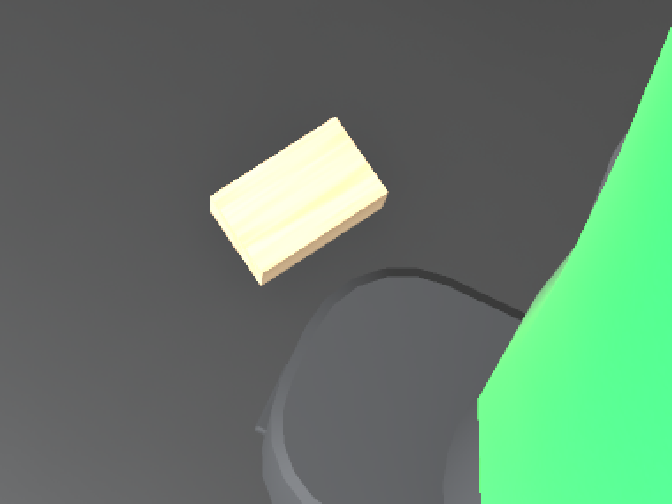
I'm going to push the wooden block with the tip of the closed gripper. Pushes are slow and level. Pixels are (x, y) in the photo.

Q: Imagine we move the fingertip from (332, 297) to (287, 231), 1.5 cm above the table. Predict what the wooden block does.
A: It slides, and turns clockwise by about 30° (seen from above).
